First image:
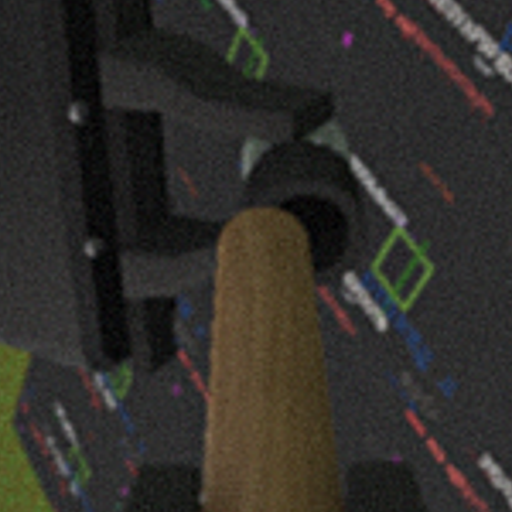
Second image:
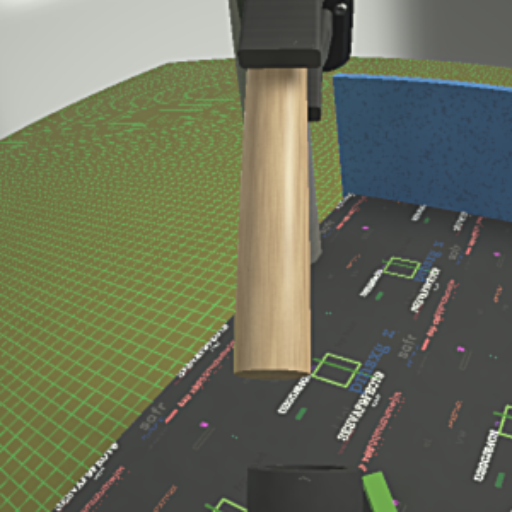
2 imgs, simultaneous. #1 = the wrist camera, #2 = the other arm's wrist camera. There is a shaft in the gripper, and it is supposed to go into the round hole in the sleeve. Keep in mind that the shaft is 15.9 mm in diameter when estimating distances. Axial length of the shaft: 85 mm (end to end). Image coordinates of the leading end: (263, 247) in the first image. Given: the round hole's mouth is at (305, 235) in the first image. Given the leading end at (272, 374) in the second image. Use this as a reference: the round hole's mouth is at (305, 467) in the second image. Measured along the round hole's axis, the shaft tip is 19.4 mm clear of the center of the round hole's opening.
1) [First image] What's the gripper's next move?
Move the shaft 7.9 mm right and 7.5 mm farther from the camera. Then push it straight in.
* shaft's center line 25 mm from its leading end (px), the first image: (266, 315)
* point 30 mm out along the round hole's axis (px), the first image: (313, 310)
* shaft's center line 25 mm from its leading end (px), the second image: (273, 261)
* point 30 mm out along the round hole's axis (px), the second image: (307, 333)
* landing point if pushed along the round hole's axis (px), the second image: (269, 468)
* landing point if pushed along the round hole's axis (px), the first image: (262, 204)
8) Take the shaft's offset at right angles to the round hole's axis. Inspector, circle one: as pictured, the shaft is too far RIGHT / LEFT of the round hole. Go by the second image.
Left
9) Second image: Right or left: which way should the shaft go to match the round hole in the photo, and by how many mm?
Right, 7.5 mm
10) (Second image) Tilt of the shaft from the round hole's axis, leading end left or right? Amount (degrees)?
1.3° right
